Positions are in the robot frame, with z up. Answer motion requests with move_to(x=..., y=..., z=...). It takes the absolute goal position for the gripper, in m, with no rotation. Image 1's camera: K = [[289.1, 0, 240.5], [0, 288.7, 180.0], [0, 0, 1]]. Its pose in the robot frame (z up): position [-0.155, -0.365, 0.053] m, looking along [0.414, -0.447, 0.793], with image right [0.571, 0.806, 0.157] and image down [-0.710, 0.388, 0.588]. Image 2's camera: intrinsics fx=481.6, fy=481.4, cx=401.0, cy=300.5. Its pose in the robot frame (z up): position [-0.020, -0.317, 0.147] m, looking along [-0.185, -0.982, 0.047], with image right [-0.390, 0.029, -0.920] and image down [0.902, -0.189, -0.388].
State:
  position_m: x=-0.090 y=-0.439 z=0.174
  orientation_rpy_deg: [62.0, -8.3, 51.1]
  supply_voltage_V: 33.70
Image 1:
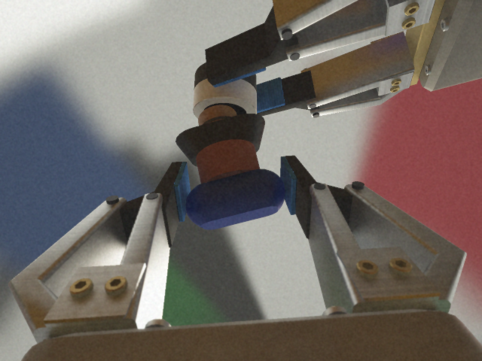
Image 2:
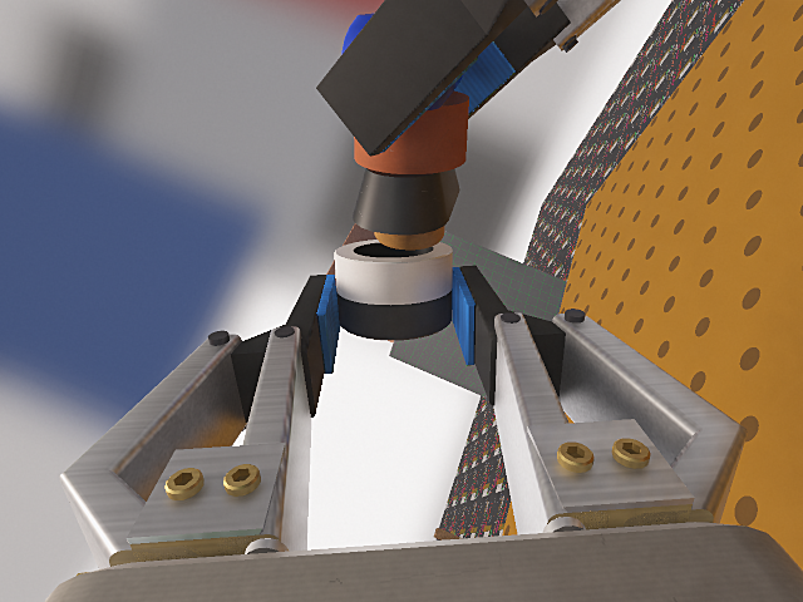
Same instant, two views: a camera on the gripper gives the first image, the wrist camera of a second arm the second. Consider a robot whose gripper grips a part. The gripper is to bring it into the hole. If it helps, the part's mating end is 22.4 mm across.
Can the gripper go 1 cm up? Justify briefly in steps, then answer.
Now at x=-0.090 y=-0.439 z=0.174
Move by x=0.000 y=0.000 z=0.010
x: -0.090 + 0.000 = -0.090
y: -0.439 + 0.000 = -0.439
z: 0.174 + 0.010 = 0.184
So: move_to(x=-0.090, y=-0.439, z=0.184)
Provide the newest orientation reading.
[62.0, -8.3, 51.1]
